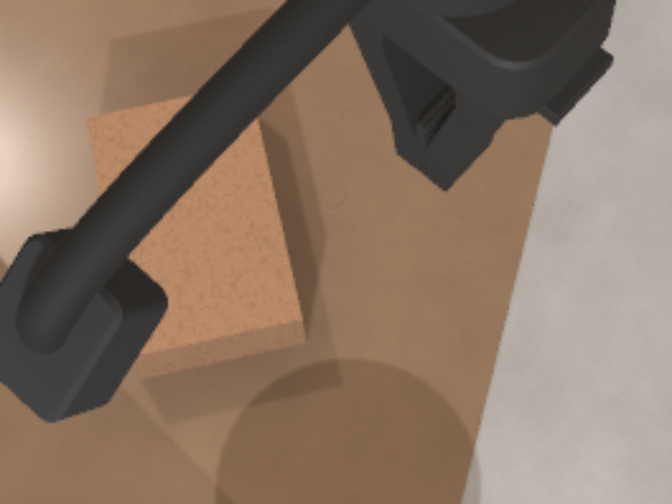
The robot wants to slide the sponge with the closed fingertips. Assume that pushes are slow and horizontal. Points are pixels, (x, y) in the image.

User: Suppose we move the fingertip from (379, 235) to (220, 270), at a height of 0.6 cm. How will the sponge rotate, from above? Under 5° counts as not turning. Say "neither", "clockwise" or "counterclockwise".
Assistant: clockwise
